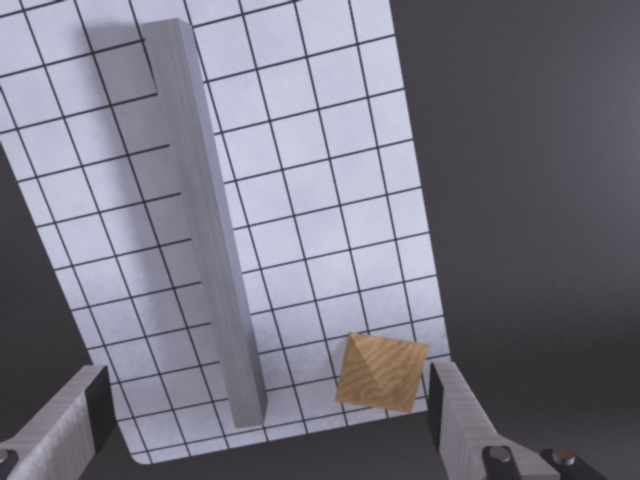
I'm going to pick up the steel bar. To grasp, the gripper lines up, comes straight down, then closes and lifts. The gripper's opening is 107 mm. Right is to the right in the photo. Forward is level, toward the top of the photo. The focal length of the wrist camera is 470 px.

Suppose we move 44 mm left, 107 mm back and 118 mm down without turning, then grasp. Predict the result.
The fingers miss it, and close on air.

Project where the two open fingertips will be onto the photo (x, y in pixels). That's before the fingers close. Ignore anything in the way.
(143, 429) and (309, 427)

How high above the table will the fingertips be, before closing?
5 mm
